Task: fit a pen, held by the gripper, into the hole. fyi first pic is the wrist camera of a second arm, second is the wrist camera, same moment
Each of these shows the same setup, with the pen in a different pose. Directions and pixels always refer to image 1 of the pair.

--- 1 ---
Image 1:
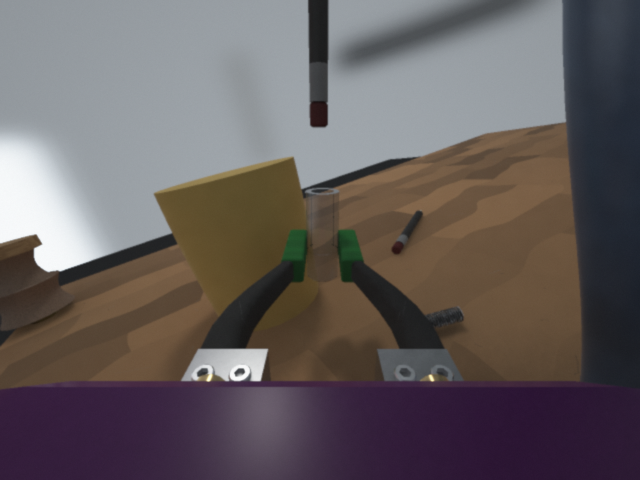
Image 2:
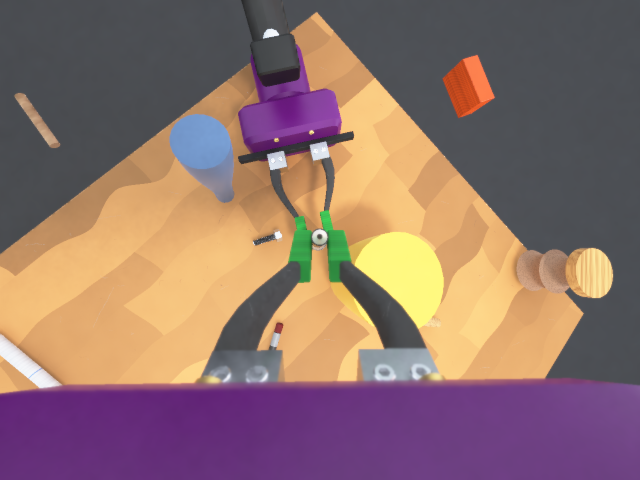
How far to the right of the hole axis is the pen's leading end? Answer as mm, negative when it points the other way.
-1.7
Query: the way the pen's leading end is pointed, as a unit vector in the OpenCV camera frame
[0.00, 0.94, 0.34]

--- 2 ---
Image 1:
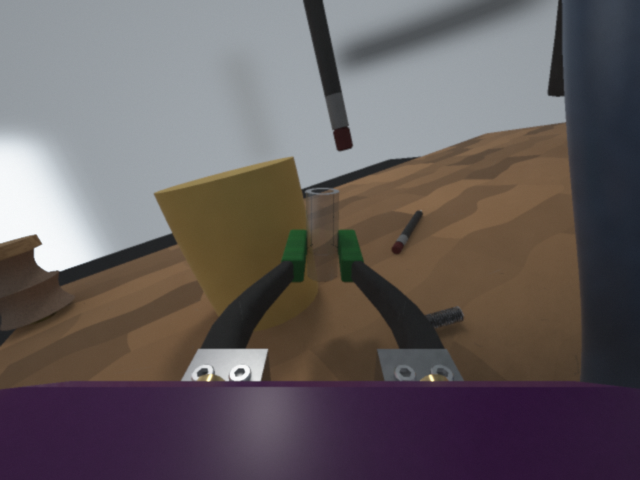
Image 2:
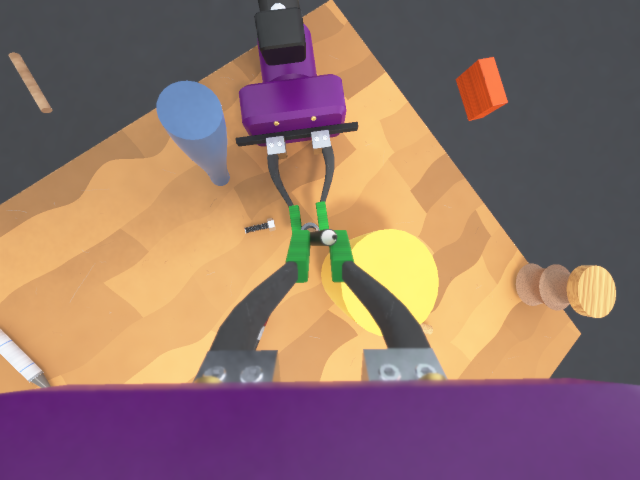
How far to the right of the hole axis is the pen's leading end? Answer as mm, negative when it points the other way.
10.9
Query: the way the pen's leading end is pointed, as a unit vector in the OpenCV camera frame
[0.25, 0.93, 0.29]

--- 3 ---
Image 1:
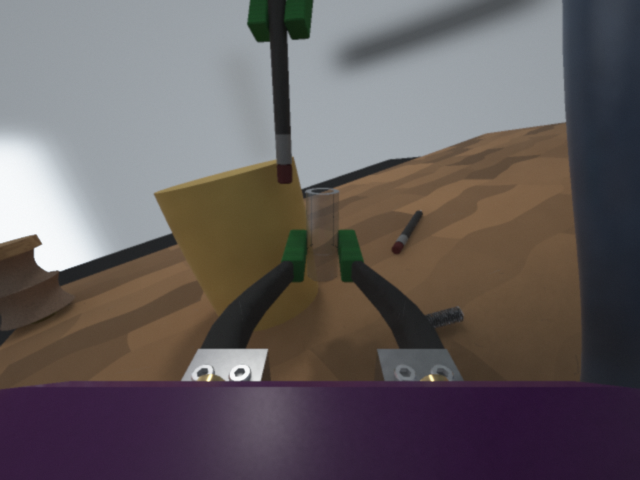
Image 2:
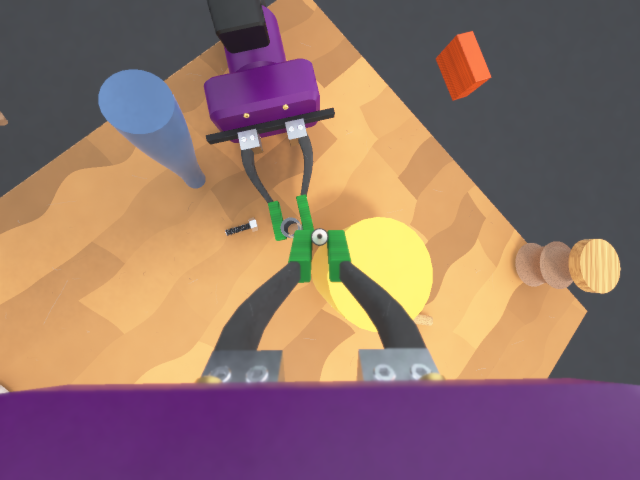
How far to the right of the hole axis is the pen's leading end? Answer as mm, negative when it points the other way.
-19.0
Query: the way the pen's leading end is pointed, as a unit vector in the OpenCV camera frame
[0.00, 0.94, 0.34]

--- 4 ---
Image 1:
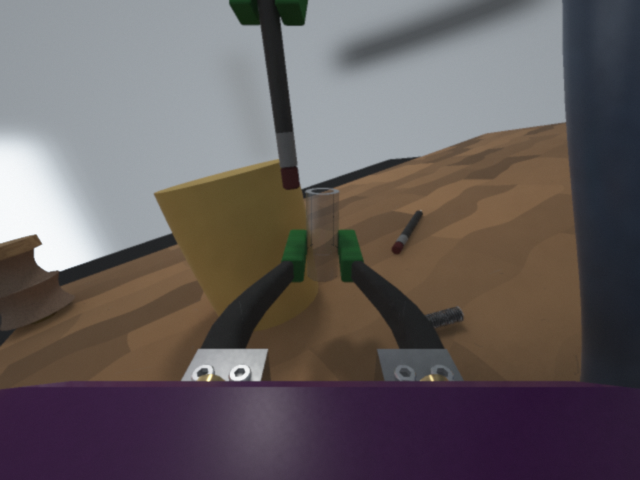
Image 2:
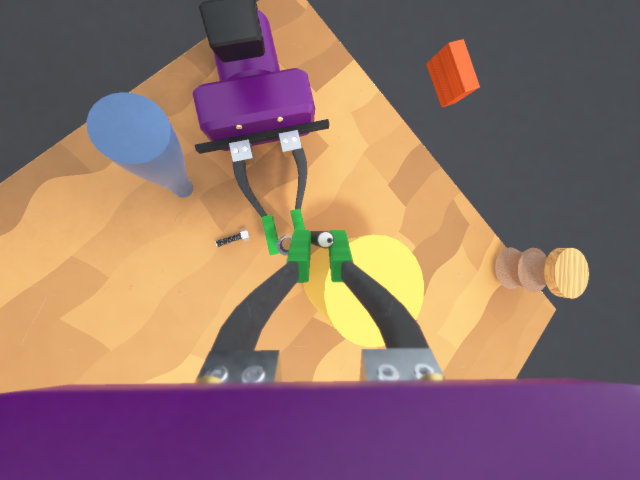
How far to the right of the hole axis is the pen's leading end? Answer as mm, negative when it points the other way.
-14.7
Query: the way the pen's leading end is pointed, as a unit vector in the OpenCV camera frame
[0.09, 0.95, 0.31]

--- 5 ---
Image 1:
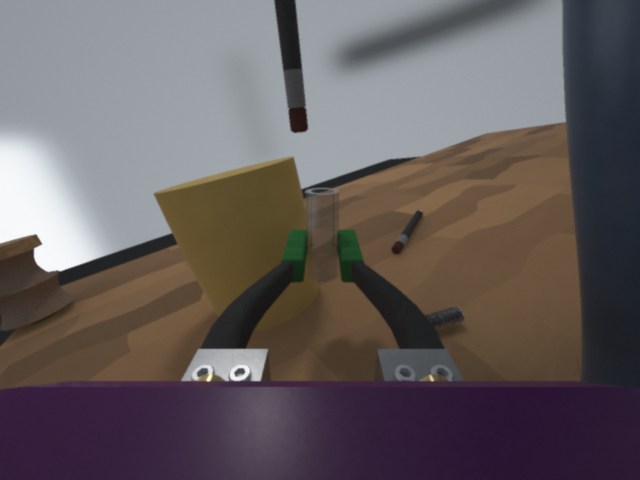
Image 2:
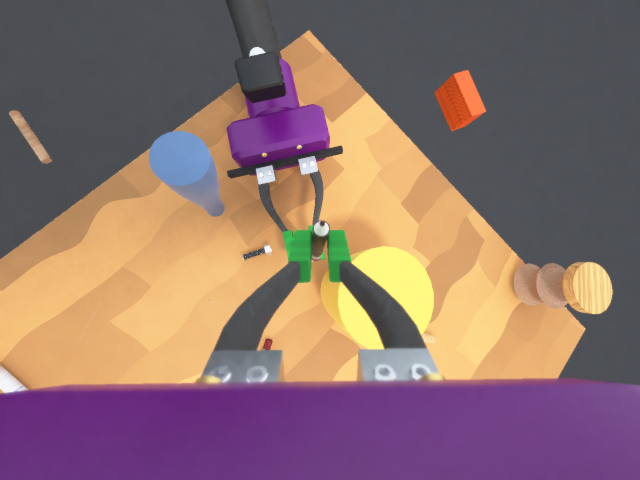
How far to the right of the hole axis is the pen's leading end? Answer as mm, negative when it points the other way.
-10.5
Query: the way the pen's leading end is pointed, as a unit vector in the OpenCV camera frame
[0.08, 0.89, 0.45]

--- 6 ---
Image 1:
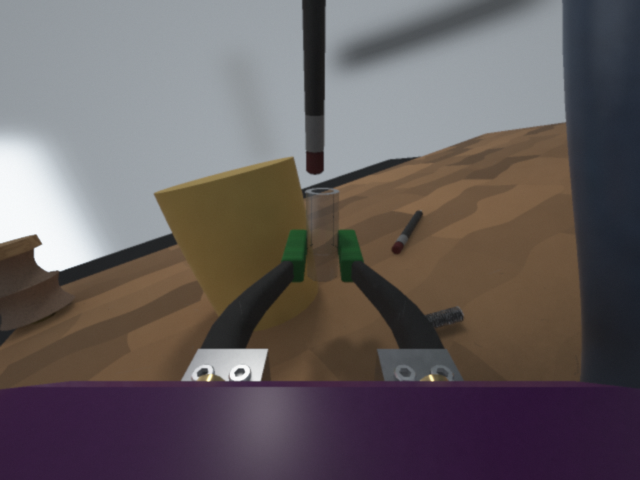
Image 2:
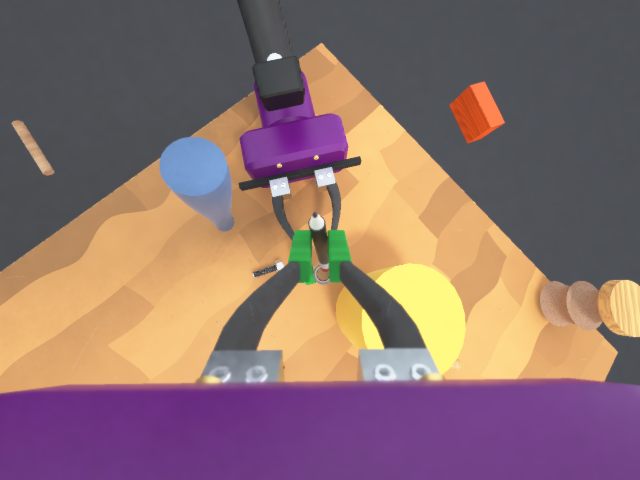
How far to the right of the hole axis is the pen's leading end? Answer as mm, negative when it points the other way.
-3.5
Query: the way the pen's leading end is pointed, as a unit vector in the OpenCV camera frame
[-0.01, 0.85, 0.53]
